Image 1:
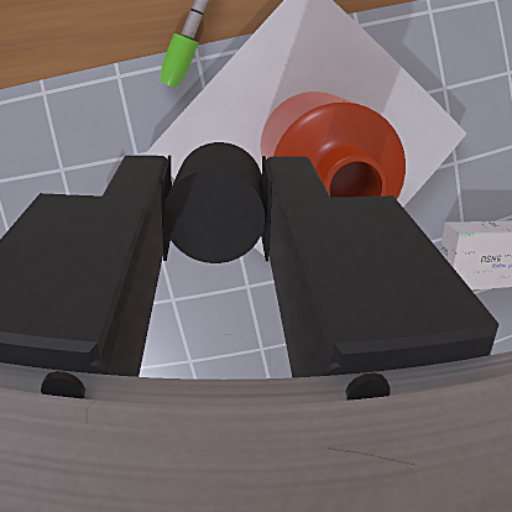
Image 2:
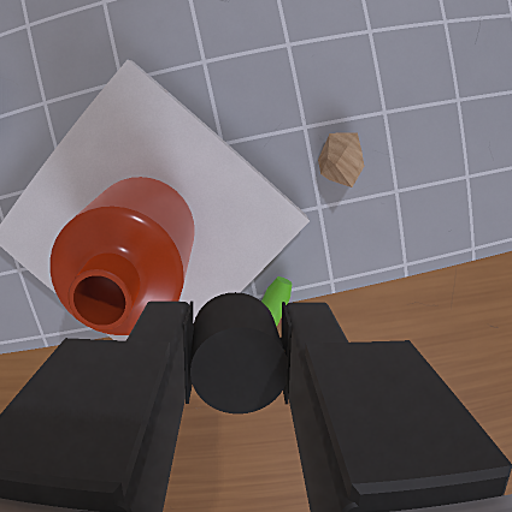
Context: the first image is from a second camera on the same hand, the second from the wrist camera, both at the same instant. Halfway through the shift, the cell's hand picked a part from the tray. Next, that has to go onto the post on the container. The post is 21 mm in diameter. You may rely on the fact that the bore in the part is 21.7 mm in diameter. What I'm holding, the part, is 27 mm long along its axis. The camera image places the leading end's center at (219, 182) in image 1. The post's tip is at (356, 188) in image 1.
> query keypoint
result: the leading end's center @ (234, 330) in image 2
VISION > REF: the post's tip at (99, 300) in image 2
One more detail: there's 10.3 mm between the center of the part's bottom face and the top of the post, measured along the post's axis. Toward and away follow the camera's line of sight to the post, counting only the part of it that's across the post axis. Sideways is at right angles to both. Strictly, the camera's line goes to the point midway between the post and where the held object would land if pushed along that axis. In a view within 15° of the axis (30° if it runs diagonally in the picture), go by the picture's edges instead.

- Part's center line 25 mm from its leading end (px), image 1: (214, 215)
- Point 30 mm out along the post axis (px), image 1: (383, 215)
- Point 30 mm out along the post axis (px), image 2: (73, 346)
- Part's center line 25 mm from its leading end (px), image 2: (239, 369)
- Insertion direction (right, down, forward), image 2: [-0.02, -0.27, 0.96]
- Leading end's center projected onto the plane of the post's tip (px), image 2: (233, 315)
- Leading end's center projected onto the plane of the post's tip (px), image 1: (220, 174)

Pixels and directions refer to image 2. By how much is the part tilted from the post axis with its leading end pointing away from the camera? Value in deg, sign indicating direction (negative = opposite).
5

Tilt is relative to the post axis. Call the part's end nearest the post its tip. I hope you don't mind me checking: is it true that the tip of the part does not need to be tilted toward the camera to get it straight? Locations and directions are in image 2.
No

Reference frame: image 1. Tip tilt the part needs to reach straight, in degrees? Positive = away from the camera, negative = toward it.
+3°

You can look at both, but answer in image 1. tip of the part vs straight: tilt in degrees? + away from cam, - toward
-3°
